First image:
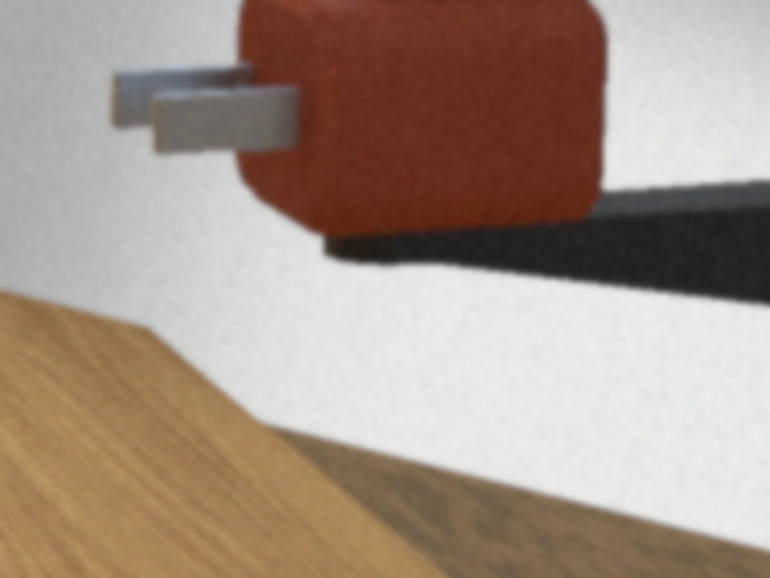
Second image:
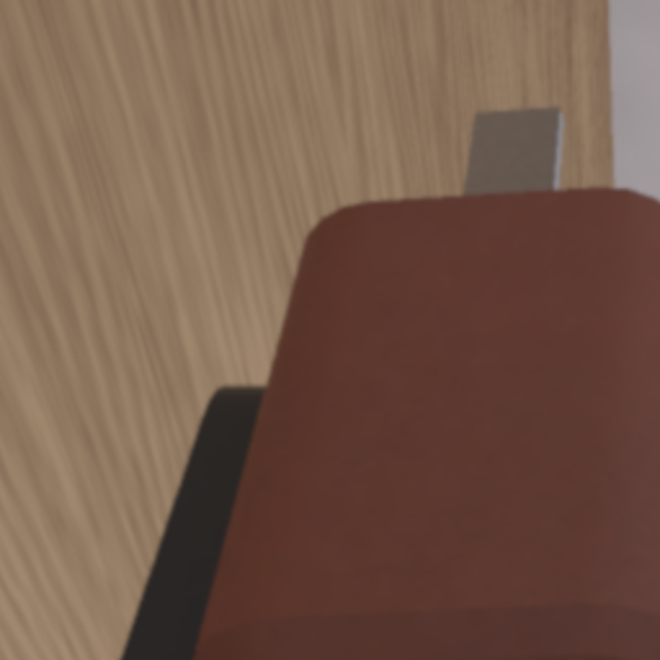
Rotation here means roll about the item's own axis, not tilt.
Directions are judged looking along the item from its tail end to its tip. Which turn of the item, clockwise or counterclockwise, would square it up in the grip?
clockwise
